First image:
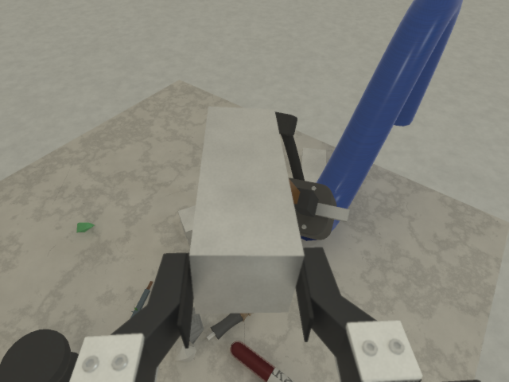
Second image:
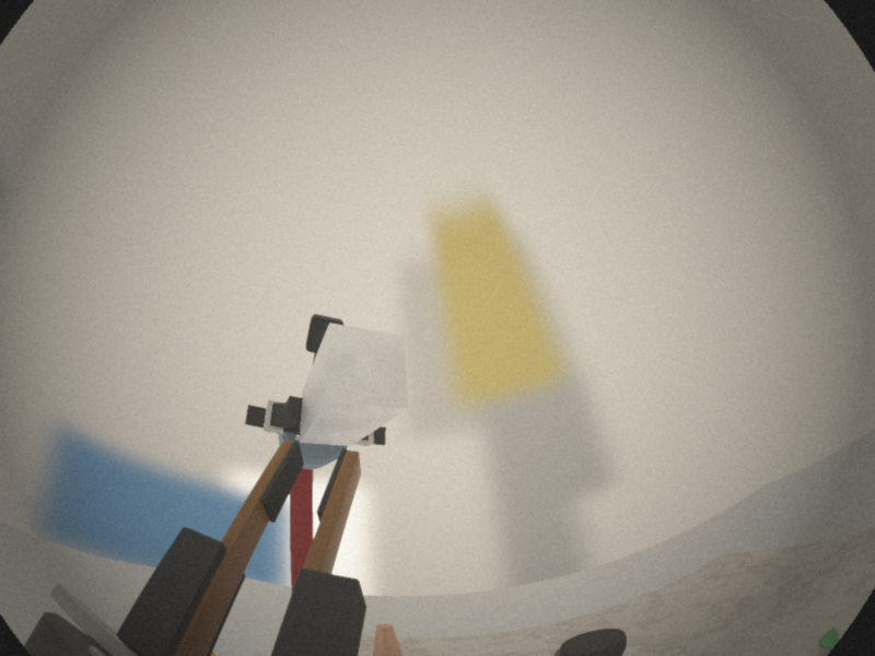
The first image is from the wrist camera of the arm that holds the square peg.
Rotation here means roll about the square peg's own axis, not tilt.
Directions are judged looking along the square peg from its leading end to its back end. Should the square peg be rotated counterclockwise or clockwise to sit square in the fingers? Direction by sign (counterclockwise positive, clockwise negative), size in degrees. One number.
-4
